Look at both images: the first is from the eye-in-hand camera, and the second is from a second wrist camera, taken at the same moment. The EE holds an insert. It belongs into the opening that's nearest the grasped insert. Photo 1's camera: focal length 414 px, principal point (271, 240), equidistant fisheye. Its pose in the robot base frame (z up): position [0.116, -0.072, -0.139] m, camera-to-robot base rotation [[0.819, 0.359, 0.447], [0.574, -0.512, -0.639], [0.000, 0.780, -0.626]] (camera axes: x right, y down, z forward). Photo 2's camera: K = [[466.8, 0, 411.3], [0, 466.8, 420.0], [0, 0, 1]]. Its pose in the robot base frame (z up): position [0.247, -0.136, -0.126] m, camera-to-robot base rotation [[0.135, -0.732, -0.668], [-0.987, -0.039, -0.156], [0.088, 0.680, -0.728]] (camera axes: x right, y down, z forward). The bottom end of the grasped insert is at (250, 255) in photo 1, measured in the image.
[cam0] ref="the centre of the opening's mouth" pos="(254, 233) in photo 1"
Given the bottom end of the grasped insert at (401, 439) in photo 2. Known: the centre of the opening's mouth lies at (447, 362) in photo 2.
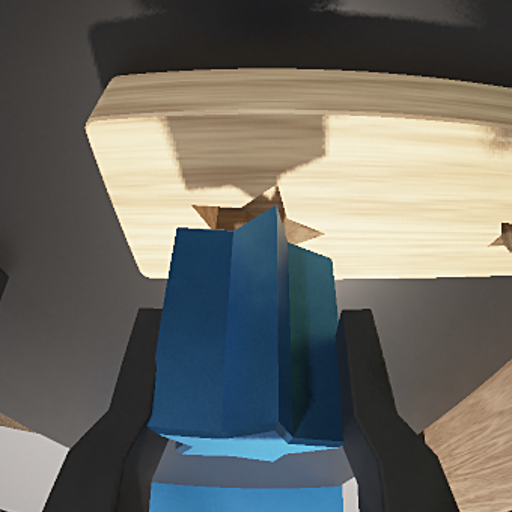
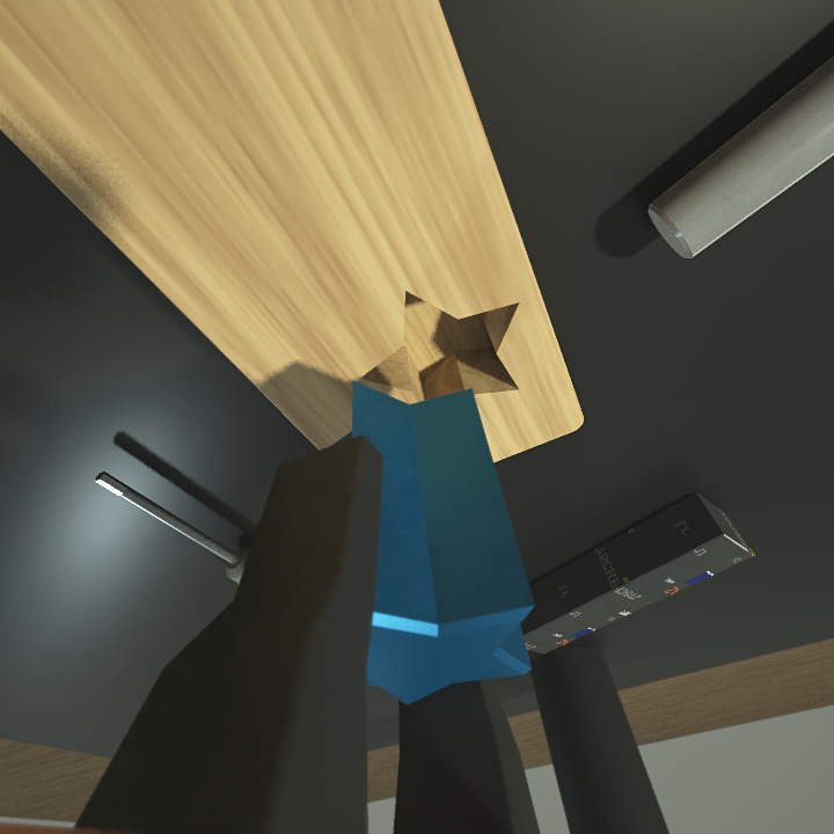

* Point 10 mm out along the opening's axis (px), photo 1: (253, 257)
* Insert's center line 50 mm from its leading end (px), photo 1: (245, 434)
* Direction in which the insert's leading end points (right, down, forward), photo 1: [0.00, -0.78, 0.63]
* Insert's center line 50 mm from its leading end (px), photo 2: (422, 644)
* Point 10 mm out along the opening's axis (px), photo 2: (452, 385)
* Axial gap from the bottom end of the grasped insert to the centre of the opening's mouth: 21.2 mm
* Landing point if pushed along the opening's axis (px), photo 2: (396, 386)
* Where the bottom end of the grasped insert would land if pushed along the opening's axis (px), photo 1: (252, 201)

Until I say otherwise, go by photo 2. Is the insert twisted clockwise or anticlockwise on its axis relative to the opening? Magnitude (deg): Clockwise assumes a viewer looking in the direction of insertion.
0°

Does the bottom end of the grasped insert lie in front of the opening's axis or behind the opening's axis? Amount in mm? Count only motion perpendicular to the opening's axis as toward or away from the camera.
Behind, 5.2 mm

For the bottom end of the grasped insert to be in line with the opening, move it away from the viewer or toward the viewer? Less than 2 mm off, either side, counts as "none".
Toward
